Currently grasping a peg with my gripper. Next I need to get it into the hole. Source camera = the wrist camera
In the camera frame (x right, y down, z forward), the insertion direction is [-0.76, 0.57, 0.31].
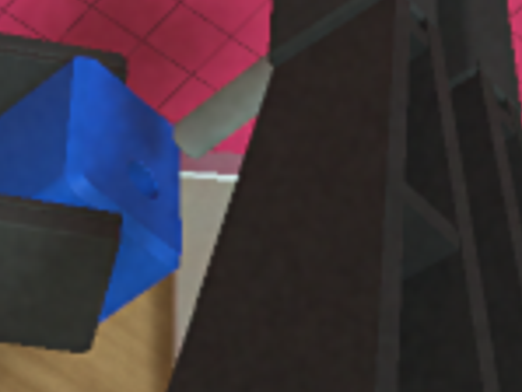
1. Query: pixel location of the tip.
[185, 142]
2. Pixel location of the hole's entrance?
[143, 178]
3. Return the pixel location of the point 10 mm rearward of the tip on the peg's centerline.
[243, 98]
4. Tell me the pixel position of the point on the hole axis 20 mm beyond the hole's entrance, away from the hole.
[264, 90]
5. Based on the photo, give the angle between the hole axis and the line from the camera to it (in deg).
64°
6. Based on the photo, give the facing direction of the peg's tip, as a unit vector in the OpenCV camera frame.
[-0.73, 0.57, 0.38]
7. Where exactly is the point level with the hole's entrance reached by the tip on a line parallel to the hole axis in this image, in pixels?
[137, 177]
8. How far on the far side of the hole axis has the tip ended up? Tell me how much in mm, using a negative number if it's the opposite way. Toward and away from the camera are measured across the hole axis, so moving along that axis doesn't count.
-1.0
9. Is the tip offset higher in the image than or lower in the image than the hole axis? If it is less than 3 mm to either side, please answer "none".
none
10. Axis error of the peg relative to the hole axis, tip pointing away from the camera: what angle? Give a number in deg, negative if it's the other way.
4
